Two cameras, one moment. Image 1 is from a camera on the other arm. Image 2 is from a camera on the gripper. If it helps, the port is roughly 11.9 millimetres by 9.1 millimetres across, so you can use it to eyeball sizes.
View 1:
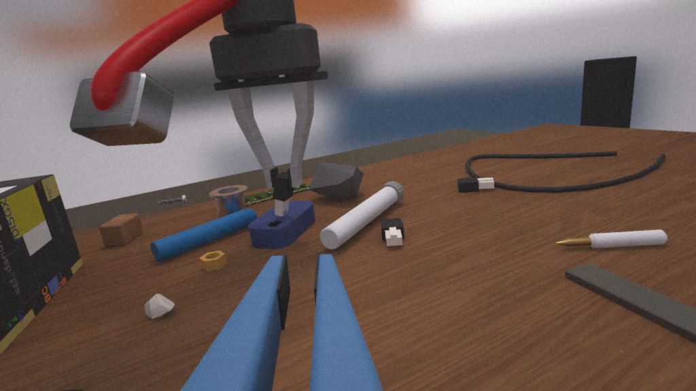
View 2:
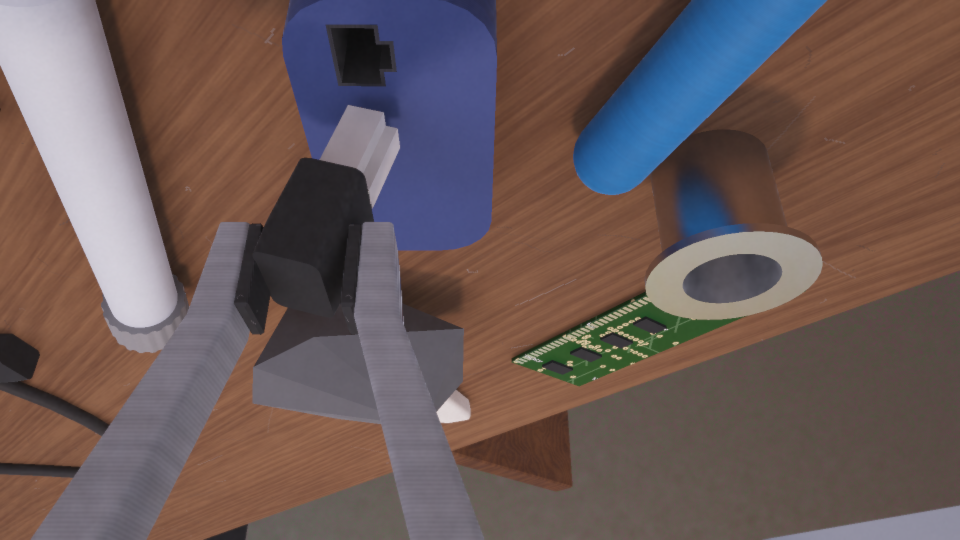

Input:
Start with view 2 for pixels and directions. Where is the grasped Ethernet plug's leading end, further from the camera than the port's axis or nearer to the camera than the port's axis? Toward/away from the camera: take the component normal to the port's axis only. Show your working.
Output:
View 2: tip at [370, 131], port at [357, 56]
View 1: tip at [281, 213], port at [275, 223]
Let g be the gap along the axis, d the offset away from view 2's camera, and s the offset to the right in view 2
s ≈ 3.7 mm
In view 2 it looks 12.4 mm out along the axis: 0.68 g + 0.73 d - 0.02 s = 12.4
In view 1 it looks 7.8 mm out along the axis: 0.94 g + 0.24 d + 0.23 s = 7.8
Solving: g = 4.0 mm, d = 13.4 mm
Answer: further
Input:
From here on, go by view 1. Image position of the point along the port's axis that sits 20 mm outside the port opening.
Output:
[271, 200]
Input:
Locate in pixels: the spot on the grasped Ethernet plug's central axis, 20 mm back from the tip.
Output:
[283, 191]
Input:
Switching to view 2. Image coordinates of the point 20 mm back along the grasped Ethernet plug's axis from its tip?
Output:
[328, 216]
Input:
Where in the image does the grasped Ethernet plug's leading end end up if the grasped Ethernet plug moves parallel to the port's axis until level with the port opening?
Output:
[372, 114]
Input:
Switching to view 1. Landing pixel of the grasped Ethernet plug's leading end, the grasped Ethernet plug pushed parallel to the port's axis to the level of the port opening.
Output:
[282, 217]
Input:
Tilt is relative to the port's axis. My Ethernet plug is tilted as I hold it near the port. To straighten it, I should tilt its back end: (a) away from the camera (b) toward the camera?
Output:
a
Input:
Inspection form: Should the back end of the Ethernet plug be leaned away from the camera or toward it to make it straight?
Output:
The back end should be leaned 9° away from the camera.
